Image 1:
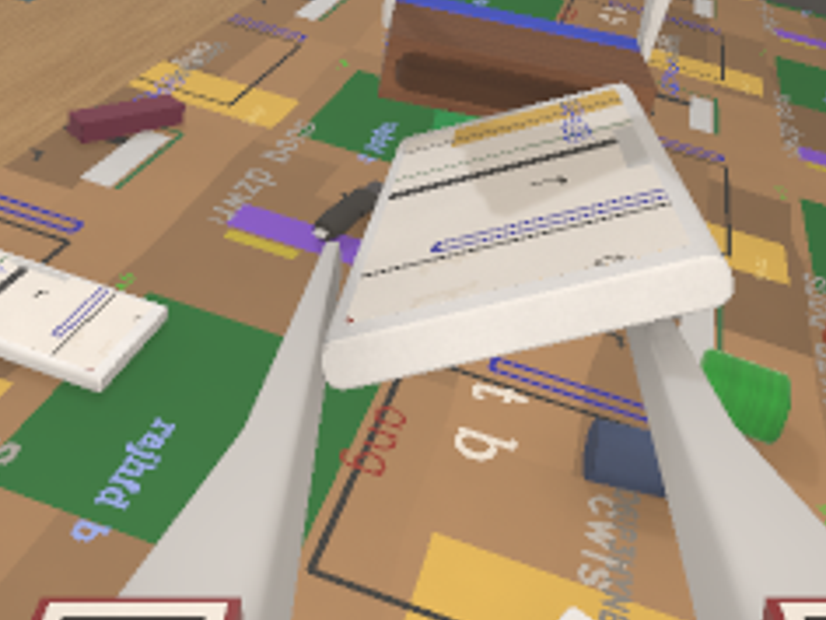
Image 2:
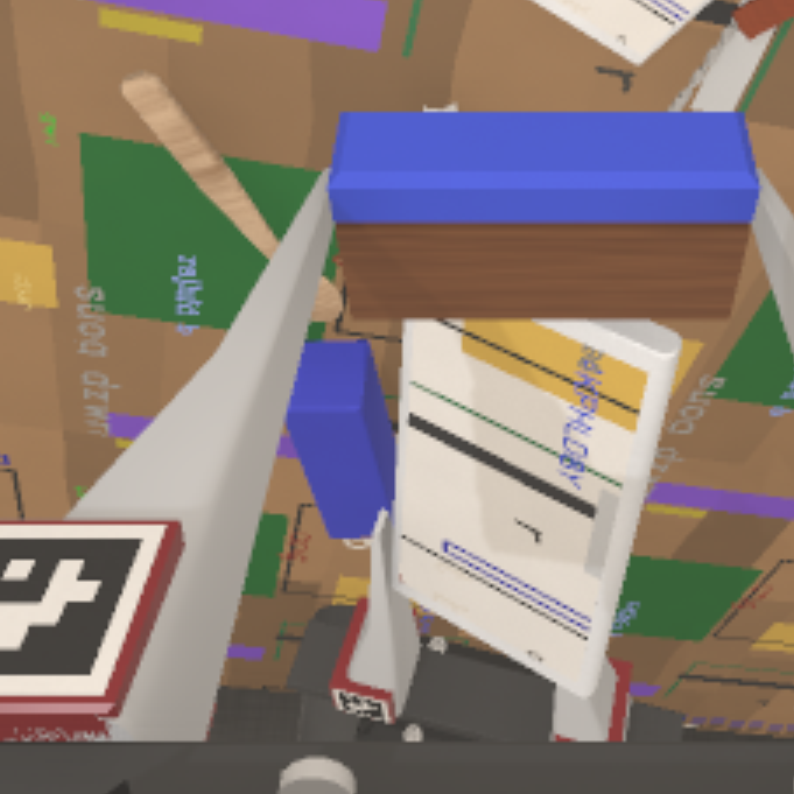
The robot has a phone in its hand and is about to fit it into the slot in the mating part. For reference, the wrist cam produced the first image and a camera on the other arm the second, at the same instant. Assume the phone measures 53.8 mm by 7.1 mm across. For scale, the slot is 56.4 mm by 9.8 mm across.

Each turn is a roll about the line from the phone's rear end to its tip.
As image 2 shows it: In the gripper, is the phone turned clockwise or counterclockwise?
clockwise

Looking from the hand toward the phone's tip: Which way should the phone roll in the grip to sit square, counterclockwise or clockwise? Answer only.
clockwise

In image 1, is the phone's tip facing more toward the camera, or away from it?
away
